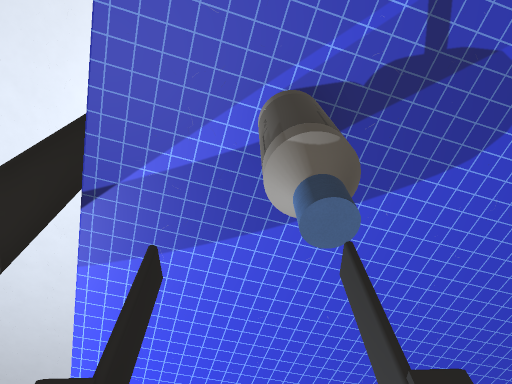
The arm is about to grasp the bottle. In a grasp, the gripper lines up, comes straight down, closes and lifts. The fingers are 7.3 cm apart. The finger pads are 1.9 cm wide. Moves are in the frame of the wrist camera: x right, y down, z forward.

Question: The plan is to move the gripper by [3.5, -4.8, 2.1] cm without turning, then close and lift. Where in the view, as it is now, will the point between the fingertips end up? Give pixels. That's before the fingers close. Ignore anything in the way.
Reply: [327, 148]

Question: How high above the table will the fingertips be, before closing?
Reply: 13.6 cm

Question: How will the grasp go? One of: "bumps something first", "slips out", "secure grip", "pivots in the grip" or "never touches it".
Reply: never touches it

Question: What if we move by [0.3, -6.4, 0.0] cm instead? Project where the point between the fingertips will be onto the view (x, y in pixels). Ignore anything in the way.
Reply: [258, 101]

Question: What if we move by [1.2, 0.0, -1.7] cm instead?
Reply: [284, 270]

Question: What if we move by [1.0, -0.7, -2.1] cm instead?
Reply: [280, 252]

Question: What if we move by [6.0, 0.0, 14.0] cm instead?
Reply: [326, 225]

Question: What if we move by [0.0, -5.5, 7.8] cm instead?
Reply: [253, 149]

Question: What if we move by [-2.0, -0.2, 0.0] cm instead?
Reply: [201, 254]

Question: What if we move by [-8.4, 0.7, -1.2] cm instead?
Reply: [23, 284]

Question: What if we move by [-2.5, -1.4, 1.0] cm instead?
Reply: [194, 224]
